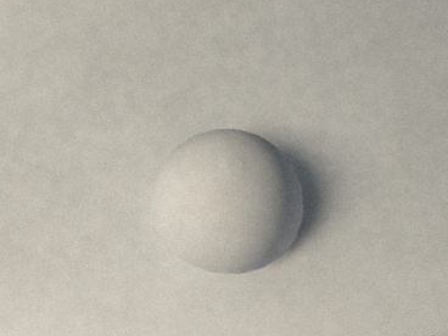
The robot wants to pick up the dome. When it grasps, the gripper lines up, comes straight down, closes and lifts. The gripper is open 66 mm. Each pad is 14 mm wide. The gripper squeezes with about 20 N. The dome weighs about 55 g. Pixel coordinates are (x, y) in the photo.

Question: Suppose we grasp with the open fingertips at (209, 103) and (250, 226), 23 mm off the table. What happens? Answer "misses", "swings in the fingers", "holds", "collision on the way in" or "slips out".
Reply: collision on the way in
